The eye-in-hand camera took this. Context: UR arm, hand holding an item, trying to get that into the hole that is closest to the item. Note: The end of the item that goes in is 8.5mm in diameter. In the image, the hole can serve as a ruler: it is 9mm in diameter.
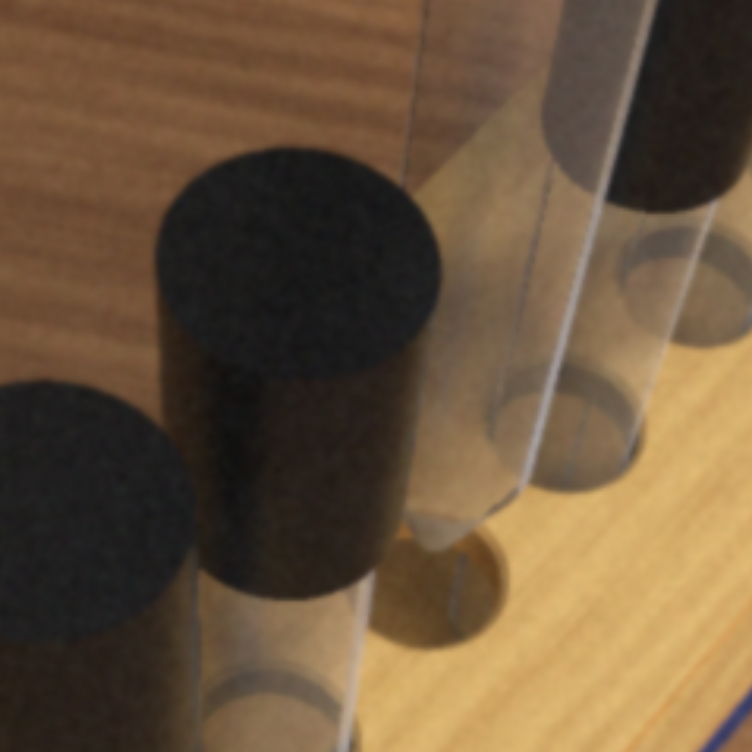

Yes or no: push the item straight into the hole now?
Yes. It's lined up and straight, so guide it straight in.
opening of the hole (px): (423, 574)
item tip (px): (433, 534)
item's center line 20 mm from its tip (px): (483, 280)
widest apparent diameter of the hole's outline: 160 px
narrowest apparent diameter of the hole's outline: 137 px
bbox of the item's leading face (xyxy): [414, 517, 453, 551]
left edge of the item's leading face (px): (414, 530)
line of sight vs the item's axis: 34°
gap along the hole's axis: 3.8 mm
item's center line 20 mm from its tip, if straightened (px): (483, 280)
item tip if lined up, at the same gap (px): (430, 536)
